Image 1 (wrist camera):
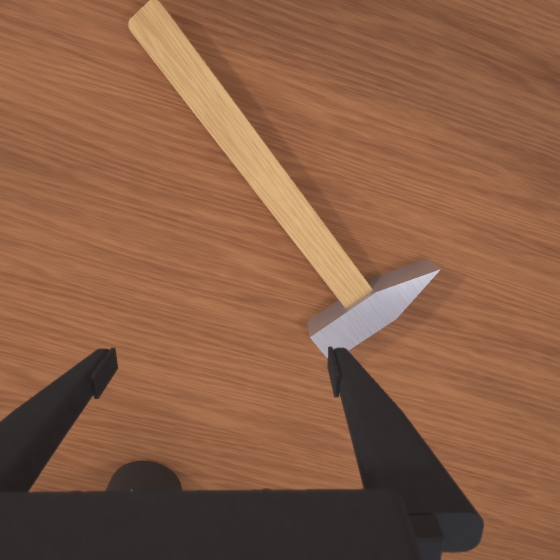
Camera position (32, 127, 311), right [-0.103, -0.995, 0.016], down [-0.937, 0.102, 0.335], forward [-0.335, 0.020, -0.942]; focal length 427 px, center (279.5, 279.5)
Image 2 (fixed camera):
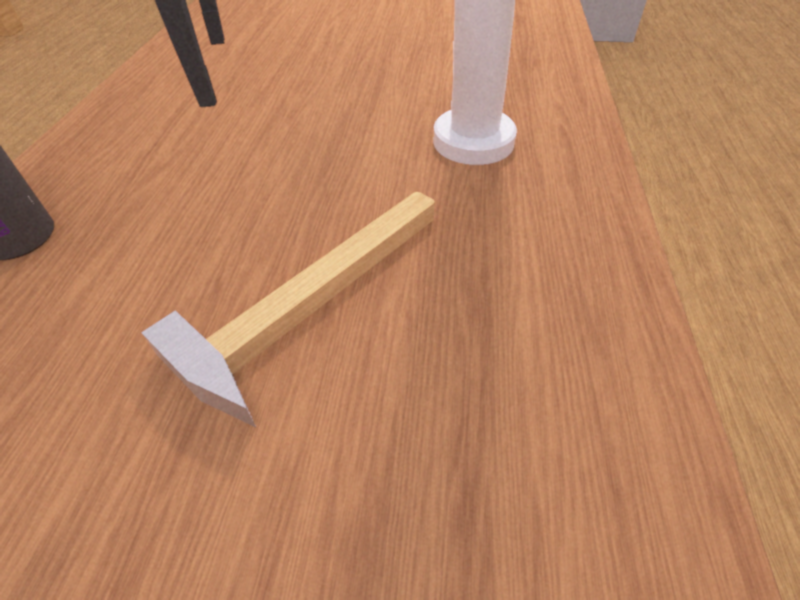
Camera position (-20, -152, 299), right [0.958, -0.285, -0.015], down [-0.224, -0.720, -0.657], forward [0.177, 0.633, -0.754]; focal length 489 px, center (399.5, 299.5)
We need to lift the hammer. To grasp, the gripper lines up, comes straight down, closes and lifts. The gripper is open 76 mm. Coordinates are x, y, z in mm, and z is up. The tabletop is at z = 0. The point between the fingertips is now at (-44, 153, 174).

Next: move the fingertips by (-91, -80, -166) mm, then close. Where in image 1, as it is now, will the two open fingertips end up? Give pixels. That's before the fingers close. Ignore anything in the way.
(315, 342) and (410, 341)

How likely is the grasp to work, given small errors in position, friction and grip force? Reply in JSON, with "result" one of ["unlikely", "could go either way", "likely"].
{"result": "unlikely"}

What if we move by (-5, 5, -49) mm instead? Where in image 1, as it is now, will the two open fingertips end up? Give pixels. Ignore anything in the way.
(143, 316) and (304, 316)

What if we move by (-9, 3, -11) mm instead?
(124, 363) and (318, 362)

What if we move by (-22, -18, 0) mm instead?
(176, 403) and (377, 401)

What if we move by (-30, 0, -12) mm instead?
(144, 406) and (328, 405)
